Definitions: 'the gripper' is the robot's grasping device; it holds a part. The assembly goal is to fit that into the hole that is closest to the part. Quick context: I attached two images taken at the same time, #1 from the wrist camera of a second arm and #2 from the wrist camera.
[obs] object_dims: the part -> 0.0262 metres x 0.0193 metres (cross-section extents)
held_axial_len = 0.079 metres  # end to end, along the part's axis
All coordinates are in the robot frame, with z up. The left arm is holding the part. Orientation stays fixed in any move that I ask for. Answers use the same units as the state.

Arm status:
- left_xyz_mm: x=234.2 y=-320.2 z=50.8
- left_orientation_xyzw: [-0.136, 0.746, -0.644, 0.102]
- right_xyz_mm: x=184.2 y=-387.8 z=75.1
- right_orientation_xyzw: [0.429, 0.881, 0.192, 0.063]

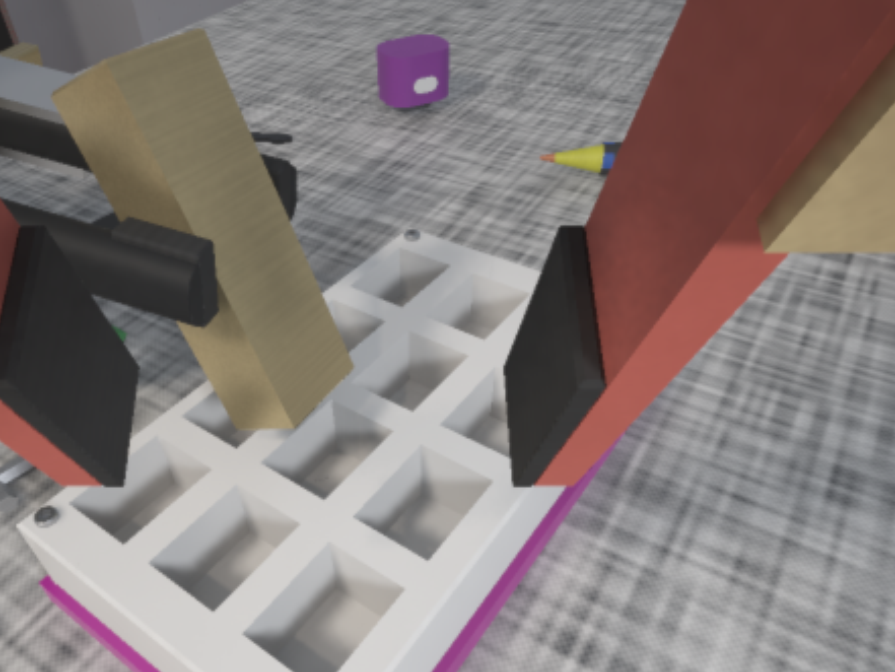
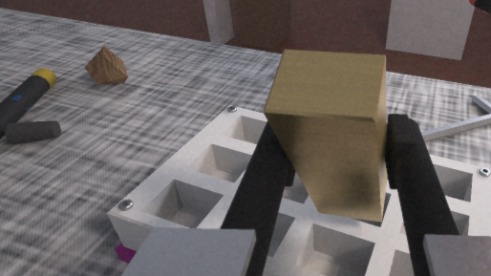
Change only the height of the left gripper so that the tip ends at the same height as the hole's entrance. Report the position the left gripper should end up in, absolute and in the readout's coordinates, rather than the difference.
x=234.2 y=-320.2 z=38.8
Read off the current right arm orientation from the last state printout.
[0.429, 0.881, 0.192, 0.063]
